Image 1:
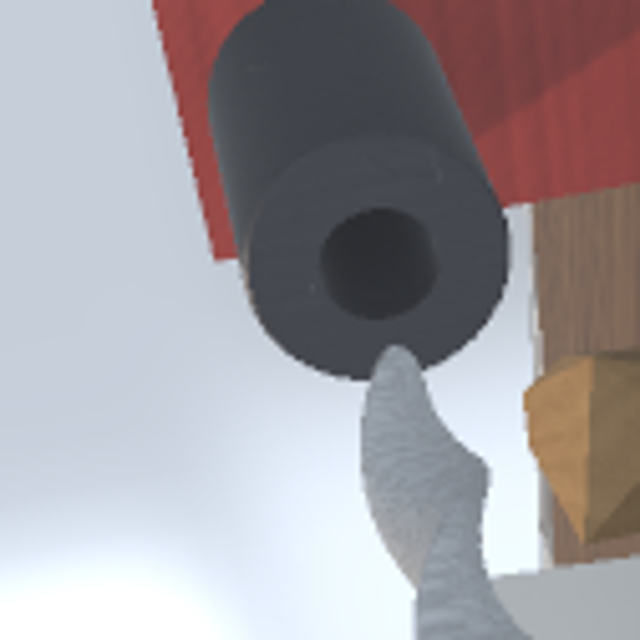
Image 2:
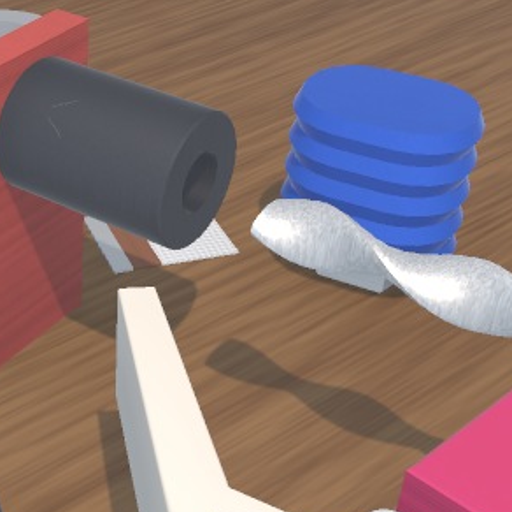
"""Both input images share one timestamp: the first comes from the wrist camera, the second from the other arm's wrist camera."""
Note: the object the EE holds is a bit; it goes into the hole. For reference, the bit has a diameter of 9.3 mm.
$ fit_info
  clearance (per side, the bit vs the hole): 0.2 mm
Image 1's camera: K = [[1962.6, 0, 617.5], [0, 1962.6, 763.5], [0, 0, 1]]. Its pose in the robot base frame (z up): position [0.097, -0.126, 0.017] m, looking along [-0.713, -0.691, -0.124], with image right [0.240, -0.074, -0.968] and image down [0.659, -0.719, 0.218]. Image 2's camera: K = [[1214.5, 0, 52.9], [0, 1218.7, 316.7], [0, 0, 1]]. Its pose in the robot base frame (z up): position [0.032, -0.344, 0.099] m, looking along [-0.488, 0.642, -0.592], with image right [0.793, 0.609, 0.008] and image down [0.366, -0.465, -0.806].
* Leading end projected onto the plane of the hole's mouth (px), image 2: x=186, y=187
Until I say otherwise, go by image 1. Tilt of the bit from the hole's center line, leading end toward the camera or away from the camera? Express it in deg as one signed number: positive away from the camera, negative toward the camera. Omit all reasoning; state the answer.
0
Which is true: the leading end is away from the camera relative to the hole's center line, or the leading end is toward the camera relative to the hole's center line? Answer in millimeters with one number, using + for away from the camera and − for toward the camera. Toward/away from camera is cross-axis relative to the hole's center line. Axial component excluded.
3.8
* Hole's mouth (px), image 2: x=199, y=182
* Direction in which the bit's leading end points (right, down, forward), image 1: [-0.24, -0.66, 0.71]
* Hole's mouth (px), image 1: x=379, y=265
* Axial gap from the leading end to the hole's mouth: 13.6 mm
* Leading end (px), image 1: x=401, y=397
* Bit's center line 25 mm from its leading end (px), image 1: x=461, y=591
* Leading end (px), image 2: x=267, y=217
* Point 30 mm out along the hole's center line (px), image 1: x=445, y=471
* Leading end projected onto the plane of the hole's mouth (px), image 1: x=375, y=310
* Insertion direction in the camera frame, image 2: [-0.79, -0.37, 0.49]
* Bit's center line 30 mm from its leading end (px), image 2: x=469, y=292
